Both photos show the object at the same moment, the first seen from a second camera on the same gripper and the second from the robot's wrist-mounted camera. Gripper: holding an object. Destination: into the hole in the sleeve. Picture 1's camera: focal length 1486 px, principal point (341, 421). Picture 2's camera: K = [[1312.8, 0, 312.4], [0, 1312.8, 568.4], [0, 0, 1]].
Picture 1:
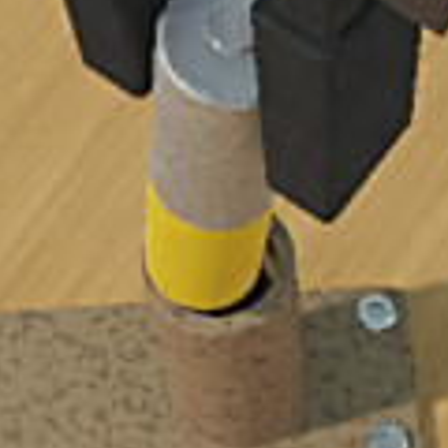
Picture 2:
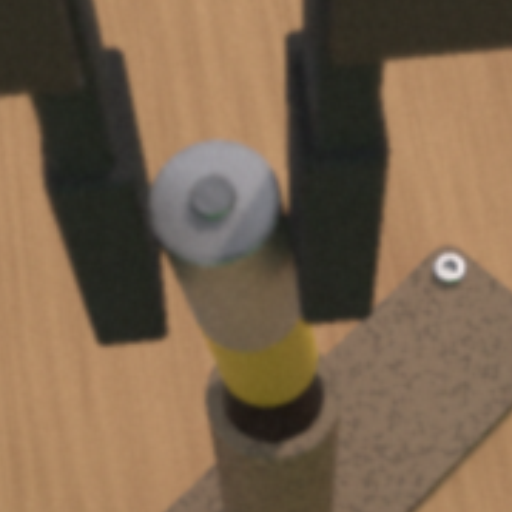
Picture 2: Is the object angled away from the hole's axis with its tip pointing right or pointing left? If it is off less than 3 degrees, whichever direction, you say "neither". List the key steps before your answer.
Tip at (268, 358)
50 mm back along its center line: (214, 200)
If it were straight, that would be at (256, 152)
The difference has a component of 44.8 px left
At about 9.45 px/mm, that's 44.8 / 9.45 = 4.7 mm
Its top leans asin(4.7 / 50) = 5° that way, so its tip points right
=> right

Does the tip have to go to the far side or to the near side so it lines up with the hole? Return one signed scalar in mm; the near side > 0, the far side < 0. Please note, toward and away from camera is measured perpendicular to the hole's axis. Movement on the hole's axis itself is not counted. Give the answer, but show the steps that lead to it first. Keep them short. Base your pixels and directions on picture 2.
Picture 2: tip at (268, 358), hole at (272, 395)
Picture 1: tip at (202, 257), hole at (218, 261)
Let g be the gap along the axis, d the offset away from picture 2's camera, and s the offset to the right in picture 2
s ≈ -0.3 mm
In picture 2 it looks 5.3 mm out along the axis: 0.41 g + 0.91 d = 5.3
In picture 1 it looks 0.9 mm out along the axis: 0.39 g - 0.59 d + 0.7 s = 0.9
Solving: g = 6.9 mm, d = 2.7 mm
=> 2.7

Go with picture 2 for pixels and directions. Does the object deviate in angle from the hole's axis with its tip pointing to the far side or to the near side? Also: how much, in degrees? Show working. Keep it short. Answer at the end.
Tip at (268, 358)
50 mm back along its center line: (214, 200)
If it were straight, that would be at (256, 152)
The difference has a component of 43.5 px to the near side
At about 8.25 px/mm, that's 43.5 / 8.25 = 5.3 mm
Its top leans asin(5.3 / 50) = 6° that way, so its tip points to the far side
=> 6 degrees to the far side
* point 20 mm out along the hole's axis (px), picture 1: (206, 195)
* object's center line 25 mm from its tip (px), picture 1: (216, 163)
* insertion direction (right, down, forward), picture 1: [-0.01, 0.28, 0.96]
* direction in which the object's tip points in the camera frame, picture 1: [-0.15, 0.30, 0.94]
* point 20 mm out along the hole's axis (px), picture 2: (269, 333)
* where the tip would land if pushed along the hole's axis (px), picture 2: (269, 379)
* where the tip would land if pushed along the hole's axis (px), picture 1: (207, 278)
